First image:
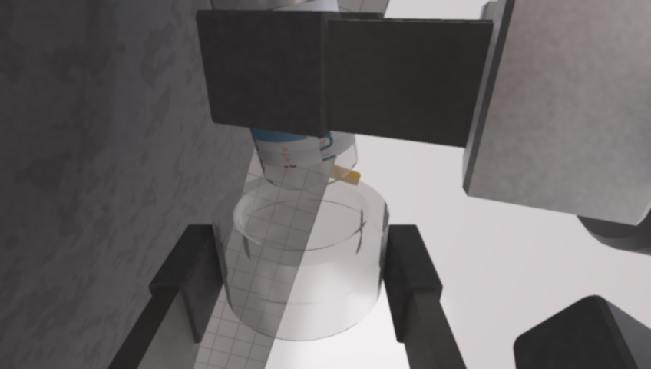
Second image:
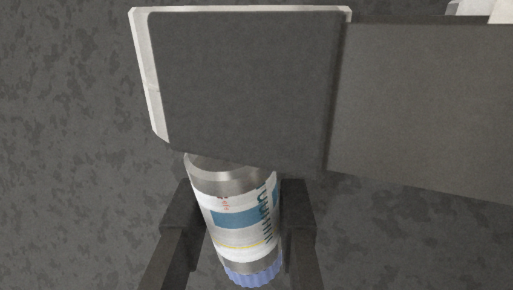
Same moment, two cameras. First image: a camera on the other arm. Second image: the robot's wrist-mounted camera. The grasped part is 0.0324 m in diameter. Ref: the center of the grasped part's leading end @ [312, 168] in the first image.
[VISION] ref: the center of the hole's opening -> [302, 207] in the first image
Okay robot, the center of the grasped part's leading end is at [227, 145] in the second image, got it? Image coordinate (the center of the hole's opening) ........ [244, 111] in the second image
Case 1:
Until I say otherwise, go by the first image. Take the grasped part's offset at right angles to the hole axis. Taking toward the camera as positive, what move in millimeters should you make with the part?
5 mm

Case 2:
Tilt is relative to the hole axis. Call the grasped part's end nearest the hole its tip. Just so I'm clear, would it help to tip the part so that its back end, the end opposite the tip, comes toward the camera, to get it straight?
No

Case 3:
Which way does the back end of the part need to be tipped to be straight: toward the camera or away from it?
The back end needs to be tipped away from the camera.

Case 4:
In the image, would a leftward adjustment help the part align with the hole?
Yes

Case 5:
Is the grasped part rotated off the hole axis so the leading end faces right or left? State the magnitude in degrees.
Right, 10°

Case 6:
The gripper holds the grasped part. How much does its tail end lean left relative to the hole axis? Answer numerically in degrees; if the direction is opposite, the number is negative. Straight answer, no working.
10
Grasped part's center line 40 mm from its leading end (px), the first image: [284, 43]
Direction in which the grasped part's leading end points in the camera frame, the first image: [0.17, 0.85, 0.50]
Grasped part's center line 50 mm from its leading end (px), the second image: [246, 230]
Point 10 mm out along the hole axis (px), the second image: [245, 138]
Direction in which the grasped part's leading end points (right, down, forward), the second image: [-0.12, -0.80, -0.58]
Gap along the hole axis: 12 mm
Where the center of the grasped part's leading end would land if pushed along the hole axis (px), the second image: [225, 112]
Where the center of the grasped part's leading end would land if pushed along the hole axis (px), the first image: [312, 199]

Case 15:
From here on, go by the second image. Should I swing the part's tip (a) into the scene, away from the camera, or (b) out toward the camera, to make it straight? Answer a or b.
a

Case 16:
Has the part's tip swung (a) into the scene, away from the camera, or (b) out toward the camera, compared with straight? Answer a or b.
b
